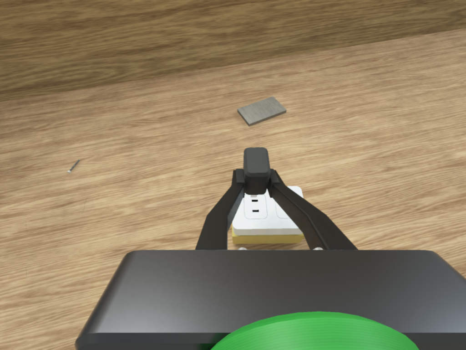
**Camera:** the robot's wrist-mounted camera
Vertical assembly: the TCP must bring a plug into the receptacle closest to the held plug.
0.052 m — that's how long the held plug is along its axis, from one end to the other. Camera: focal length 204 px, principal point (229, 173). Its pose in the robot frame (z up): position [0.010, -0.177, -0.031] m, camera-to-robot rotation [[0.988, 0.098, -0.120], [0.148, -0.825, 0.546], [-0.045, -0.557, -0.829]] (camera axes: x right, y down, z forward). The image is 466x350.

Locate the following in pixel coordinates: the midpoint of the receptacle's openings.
(255, 205)

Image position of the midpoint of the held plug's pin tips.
(253, 191)

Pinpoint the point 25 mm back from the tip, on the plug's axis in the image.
(254, 177)

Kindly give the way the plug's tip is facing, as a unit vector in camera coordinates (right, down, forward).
[0.04, 0.56, 0.83]

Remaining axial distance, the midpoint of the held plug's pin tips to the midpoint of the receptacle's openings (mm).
Hard to tell from this far: about 12 to 37 mm. A closer look would help.

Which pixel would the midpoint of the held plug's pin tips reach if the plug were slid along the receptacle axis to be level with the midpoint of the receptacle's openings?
(251, 205)

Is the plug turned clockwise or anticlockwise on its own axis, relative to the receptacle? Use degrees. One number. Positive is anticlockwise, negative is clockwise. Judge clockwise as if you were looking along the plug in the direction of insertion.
0

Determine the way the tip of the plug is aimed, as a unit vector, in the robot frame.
[-0.01, 0.00, -1.00]

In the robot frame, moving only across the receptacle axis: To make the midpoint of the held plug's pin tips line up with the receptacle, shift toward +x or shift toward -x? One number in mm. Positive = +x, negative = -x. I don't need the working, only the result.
4.1

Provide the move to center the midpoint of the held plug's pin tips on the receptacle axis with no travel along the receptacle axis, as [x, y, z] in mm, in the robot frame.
[4.1, 0.5, 0.0]

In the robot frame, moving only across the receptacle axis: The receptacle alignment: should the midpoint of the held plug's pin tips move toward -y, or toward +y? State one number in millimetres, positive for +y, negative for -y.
0.5

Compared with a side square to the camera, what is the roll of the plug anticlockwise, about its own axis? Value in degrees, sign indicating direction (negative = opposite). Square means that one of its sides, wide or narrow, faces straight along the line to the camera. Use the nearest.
10
